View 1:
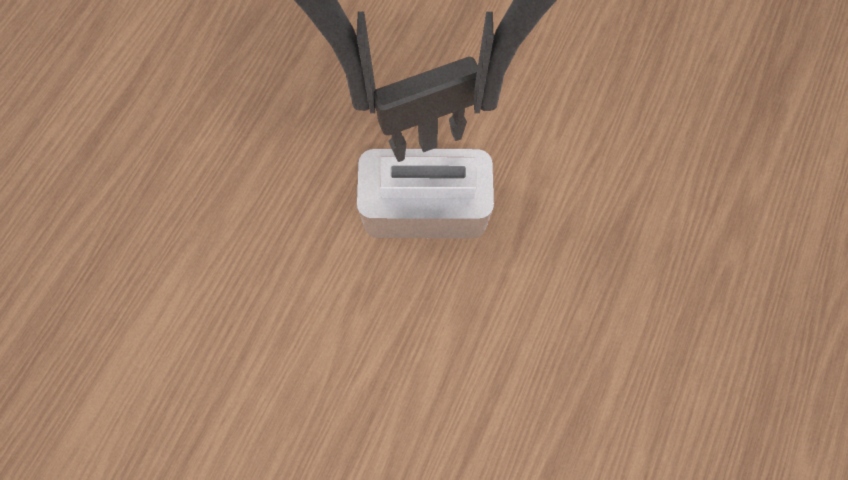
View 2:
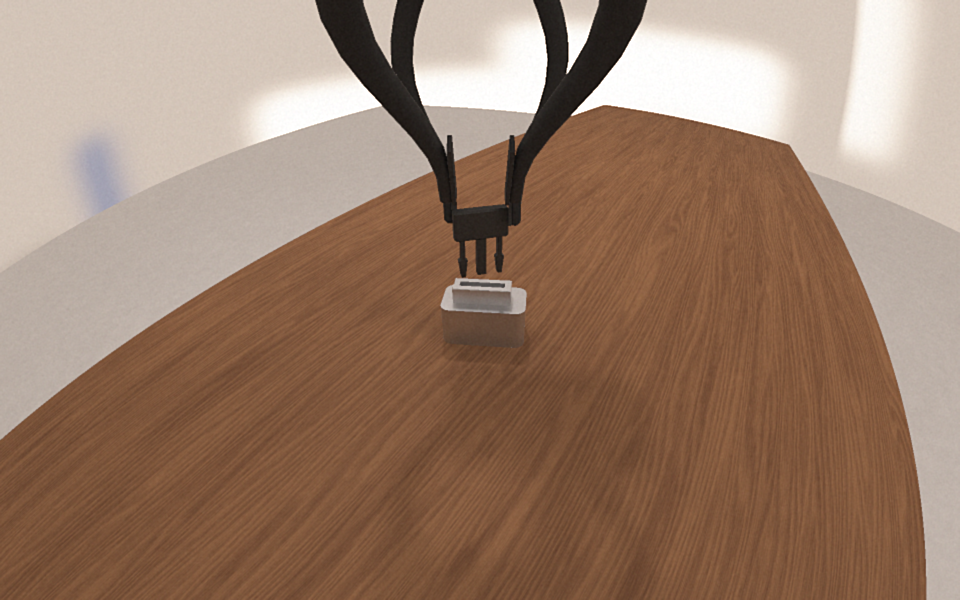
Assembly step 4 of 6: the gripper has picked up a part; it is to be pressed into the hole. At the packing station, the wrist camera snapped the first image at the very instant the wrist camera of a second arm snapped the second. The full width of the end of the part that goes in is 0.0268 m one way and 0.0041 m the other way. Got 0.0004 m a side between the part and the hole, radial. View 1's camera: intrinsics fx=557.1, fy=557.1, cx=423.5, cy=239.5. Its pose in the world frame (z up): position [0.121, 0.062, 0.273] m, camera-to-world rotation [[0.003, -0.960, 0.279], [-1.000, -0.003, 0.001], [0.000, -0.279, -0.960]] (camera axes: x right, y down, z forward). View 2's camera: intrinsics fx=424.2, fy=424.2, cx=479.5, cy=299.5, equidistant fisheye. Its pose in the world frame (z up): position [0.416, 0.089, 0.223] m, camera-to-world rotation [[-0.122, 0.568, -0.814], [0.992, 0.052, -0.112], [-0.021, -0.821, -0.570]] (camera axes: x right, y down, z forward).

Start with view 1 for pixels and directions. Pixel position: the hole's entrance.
(428, 171)
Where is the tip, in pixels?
(428, 145)
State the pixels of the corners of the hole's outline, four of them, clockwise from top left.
(390, 165), (465, 165), (466, 178), (390, 178)
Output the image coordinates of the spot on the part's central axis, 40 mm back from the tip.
(427, 82)
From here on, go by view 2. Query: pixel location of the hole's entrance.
(482, 284)
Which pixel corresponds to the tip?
(481, 273)
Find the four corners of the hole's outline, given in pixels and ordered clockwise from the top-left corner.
(460, 281), (505, 283), (504, 287), (459, 285)
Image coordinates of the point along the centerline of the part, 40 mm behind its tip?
(480, 209)
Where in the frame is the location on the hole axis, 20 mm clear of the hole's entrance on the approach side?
(481, 255)
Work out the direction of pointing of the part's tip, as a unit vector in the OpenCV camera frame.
[0.01, 0.82, 0.57]
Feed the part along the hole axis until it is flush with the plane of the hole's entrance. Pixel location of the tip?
(481, 289)
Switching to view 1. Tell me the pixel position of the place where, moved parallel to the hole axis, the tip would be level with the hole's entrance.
(427, 159)
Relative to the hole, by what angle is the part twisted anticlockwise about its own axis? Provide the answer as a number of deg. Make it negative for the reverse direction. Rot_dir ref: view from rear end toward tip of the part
22
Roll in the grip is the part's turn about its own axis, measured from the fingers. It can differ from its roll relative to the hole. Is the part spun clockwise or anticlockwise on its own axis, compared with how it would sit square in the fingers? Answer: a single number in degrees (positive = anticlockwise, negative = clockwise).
22
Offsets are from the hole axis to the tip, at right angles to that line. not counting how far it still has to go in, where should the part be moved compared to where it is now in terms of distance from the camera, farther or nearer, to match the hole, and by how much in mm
nearer, 5.1 mm
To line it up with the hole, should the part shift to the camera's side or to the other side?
the camera's side
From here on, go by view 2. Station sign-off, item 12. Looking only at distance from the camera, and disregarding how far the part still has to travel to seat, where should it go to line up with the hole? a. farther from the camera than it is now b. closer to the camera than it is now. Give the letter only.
a
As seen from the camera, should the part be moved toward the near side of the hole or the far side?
far
